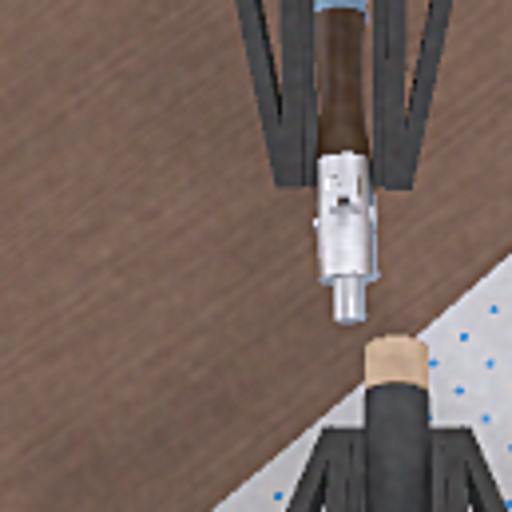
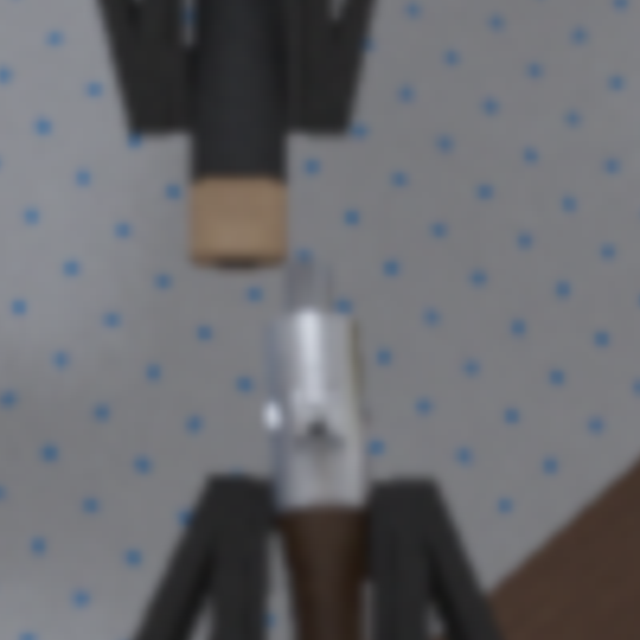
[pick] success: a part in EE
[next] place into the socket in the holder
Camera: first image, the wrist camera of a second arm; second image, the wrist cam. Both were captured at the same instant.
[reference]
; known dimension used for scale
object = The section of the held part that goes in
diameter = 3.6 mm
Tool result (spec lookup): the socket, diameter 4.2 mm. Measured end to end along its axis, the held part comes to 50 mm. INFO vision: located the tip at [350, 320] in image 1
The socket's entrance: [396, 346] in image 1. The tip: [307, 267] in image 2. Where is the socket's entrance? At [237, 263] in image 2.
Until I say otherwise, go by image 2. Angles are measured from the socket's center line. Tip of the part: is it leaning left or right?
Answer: Left.
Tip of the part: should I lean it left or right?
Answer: Right.
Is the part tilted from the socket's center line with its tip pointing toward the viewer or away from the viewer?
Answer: away
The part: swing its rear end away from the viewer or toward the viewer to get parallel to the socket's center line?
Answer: away
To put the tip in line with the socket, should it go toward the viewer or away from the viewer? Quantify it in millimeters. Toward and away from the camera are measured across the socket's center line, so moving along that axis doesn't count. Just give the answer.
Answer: away, 5.2 mm
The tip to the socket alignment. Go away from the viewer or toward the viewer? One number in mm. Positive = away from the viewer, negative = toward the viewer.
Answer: +5.2
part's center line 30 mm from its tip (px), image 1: [340, 79]
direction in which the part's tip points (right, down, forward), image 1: [0.05, 0.94, -0.35]
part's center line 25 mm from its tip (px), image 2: [327, 591]
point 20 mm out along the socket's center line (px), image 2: [236, 521]
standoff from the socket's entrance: 1.3 mm
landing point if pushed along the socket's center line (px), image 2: [307, 251]
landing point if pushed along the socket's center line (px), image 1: [350, 330]
